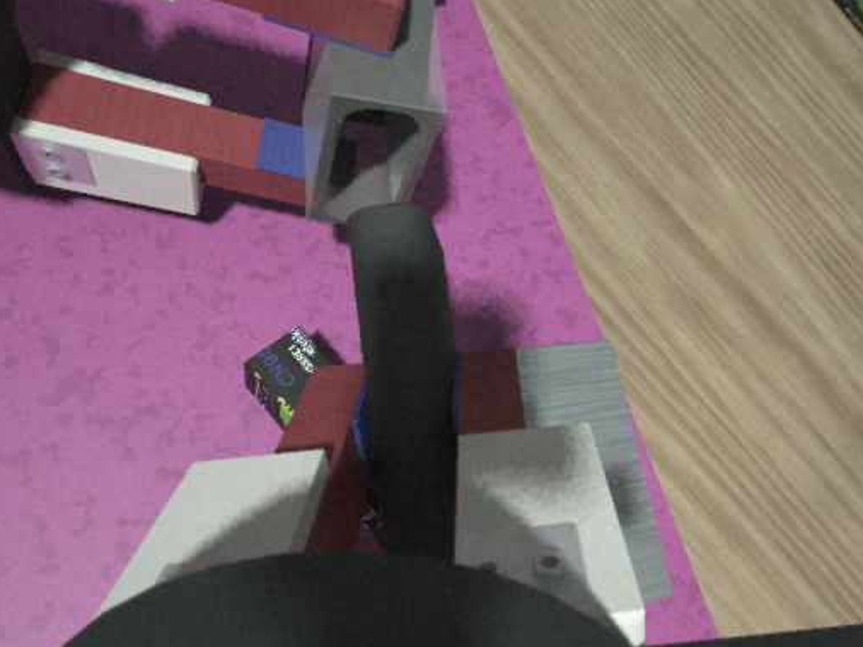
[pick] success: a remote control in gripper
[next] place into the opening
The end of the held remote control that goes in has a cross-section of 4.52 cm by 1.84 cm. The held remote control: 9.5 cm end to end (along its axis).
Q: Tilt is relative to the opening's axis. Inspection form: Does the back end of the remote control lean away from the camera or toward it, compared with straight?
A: The back end leans 11° away from the camera.
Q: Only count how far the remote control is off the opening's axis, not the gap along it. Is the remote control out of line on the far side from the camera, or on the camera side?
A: On the camera side, 3.4 mm.
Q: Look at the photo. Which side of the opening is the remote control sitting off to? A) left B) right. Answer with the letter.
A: B
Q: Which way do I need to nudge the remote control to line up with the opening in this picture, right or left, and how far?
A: Left, 6.2 mm
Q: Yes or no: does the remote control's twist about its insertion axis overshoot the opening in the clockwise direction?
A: No
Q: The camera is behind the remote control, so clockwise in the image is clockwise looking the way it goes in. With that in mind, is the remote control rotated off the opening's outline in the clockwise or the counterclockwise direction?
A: It's rotated off in the counterclockwise direction.
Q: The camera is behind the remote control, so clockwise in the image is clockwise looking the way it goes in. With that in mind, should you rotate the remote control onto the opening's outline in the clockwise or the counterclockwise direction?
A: Rotate it in the clockwise direction.
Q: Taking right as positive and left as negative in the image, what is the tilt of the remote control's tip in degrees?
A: -2°
